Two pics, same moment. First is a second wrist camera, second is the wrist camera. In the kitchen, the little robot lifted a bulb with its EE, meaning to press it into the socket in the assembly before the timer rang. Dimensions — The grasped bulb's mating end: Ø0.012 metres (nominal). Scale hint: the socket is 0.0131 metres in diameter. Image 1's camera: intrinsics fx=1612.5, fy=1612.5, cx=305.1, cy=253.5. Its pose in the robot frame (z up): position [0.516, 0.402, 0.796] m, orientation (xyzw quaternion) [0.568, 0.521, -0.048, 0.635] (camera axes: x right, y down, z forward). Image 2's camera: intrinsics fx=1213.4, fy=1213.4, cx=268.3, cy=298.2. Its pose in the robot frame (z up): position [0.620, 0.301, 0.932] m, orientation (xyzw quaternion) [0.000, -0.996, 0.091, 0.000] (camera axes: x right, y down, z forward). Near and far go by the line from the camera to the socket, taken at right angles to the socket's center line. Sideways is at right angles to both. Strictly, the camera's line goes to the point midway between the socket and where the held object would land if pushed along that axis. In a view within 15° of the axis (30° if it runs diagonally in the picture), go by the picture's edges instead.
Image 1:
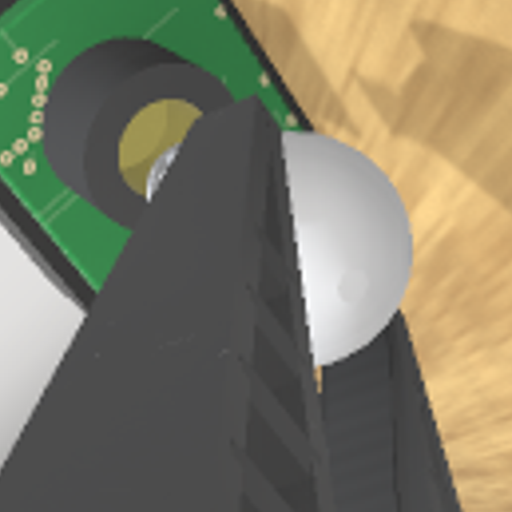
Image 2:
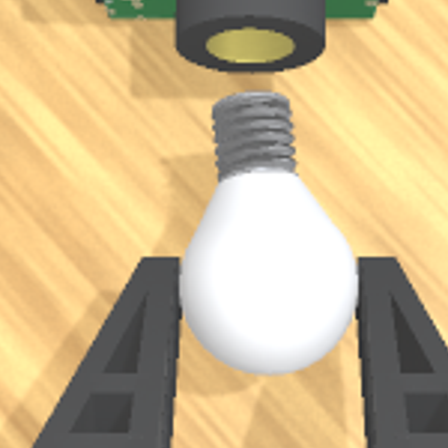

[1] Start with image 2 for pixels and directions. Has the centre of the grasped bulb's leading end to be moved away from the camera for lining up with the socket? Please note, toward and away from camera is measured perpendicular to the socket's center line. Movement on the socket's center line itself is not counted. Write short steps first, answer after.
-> Image 2: leading end at [250, 104], socket at [250, 46]
Image 1: leading end at [188, 185], socket at [165, 149]
Let g be the gap along the axis, d the offset away from image 2's camera, and s the offset to the right in image 2
s ≈ 0.1 mm
In image 2 it looks 8.3 mm out along the axis: 0.93 g + 0.38 d = 8.3
In image 1 it looks 2.2 mm across the axis (down is positive): -0.95 d - 0.32 s = 2.2
Solving: g = 9.9 mm, d = -2.3 mm
Answer: Yes
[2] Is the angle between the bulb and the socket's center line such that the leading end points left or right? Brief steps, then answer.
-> Leading end at [250, 104]
30 mm back along its center line: [270, 306]
If it were straight, that would be at [249, 307]
The difference has a component of 20.9 px right
At about 7.11 px/mm, that's 20.9 / 7.11 = 2.9 mm
Its rear end leans asin(2.9 / 30) = 6° that way, so its leading end points left
Answer: Left
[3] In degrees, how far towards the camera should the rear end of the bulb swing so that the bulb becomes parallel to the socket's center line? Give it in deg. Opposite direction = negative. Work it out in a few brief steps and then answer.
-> If it were straight, the bulb would be seen about 70° from end-on
It's seen about 70° from end-on
Its rear end leans 70 - 70 = 0°
Answer: 0
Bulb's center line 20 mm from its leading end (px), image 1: [264, 231]
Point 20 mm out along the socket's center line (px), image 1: [245, 200]
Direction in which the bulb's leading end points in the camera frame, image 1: [-0.48, -0.29, 0.83]
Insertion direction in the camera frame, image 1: [-0.53, -0.35, 0.77]
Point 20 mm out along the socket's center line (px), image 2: [249, 176]
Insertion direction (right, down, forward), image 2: [0.00, -0.98, 0.18]
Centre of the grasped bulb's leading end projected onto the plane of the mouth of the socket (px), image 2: [250, 40]
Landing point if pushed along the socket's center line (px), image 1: [151, 160]
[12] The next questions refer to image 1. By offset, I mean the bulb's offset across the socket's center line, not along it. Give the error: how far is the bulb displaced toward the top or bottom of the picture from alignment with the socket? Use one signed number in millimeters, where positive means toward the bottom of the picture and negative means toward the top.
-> +2.2 mm
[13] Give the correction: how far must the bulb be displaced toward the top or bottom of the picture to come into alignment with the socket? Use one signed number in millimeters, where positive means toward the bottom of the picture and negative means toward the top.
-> -2.2 mm
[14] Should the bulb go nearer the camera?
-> No
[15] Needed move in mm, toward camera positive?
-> -0.8 mm
